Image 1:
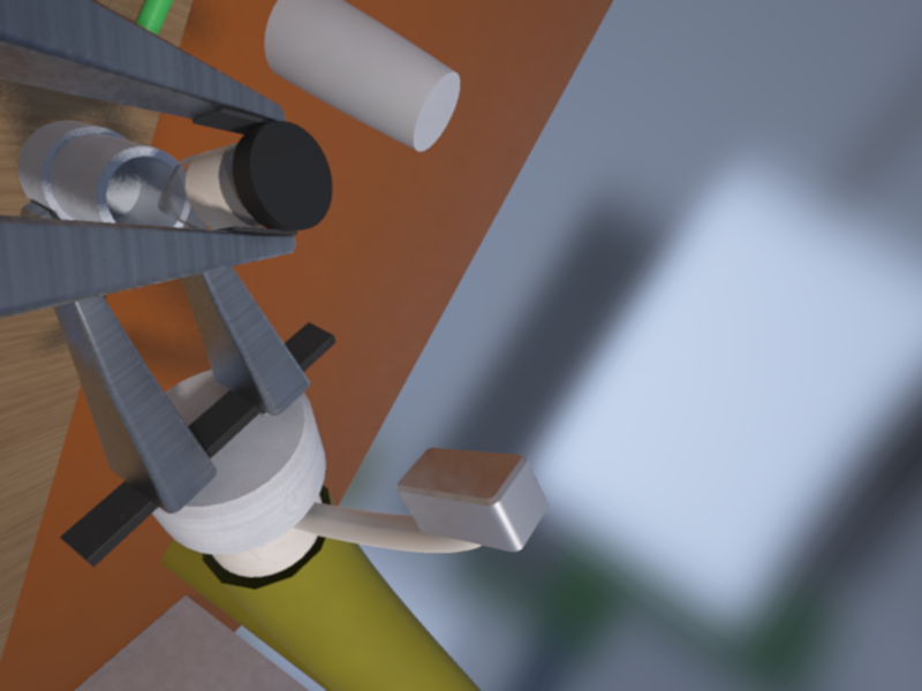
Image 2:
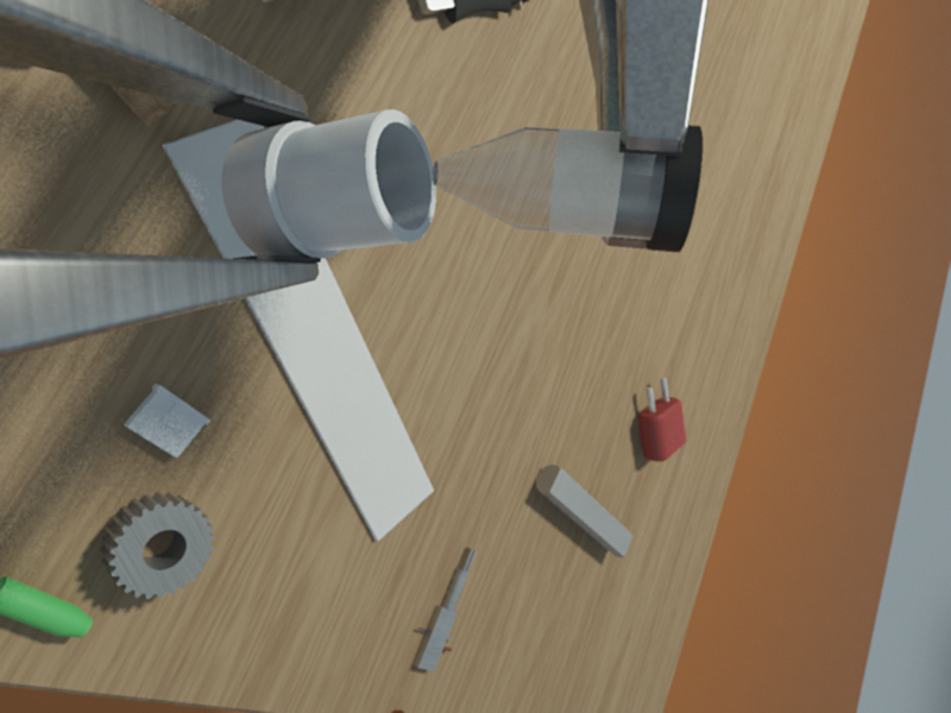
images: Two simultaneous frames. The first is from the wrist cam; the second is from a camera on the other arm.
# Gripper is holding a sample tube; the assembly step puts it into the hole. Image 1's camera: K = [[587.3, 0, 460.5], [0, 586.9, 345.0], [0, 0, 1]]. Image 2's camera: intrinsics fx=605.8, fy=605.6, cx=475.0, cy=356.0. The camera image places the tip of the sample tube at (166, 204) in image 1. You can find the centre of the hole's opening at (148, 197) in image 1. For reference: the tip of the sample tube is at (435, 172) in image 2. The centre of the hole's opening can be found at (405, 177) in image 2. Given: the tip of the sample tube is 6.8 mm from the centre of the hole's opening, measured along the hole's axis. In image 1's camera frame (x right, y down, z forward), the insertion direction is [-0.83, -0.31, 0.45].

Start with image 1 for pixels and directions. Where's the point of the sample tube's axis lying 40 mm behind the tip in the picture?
(277, 180)

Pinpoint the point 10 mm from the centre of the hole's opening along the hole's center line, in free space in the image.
(172, 206)

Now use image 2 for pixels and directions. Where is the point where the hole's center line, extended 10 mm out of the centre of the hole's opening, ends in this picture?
(452, 169)

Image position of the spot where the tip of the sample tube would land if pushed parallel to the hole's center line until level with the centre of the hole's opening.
(404, 177)

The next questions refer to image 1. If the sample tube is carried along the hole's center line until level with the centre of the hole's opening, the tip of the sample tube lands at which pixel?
(149, 199)

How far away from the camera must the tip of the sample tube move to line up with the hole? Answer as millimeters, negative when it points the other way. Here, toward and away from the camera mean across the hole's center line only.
0

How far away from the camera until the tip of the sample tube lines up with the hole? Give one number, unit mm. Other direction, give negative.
0

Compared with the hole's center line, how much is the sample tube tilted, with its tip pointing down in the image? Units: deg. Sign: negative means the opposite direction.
18

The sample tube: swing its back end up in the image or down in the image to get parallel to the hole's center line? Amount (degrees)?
Down, 18°

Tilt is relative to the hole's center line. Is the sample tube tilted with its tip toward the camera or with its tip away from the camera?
It's tilted 6° with its tip away from the camera.

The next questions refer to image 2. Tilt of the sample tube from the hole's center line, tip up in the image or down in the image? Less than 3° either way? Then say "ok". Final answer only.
Up

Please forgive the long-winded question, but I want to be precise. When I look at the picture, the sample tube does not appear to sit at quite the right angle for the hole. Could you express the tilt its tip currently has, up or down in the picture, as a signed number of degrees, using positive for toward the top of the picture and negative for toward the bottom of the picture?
+12°
